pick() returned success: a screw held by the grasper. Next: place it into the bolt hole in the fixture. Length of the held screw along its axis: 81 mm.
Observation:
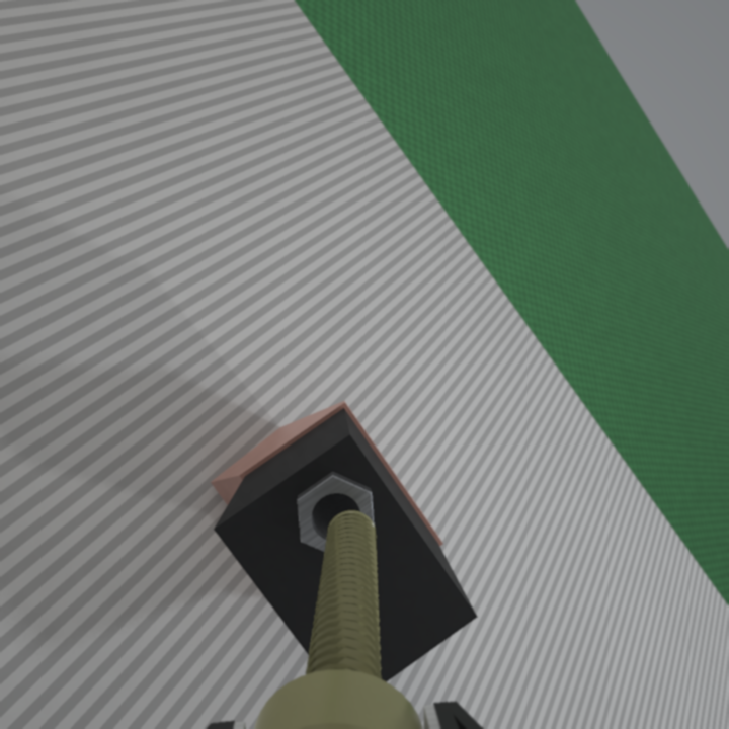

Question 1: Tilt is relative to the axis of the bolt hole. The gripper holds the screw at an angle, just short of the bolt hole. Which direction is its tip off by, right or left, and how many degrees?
Right, 5 degrees

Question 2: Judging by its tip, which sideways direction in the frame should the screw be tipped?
Left

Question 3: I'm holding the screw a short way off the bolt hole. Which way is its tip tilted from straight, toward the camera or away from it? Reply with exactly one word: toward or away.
toward

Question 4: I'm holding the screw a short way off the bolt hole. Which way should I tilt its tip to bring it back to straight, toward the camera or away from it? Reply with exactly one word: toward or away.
away

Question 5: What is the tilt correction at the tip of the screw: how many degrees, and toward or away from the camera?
6° away from the camera

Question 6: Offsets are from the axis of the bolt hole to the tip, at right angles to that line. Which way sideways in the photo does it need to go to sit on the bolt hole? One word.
left
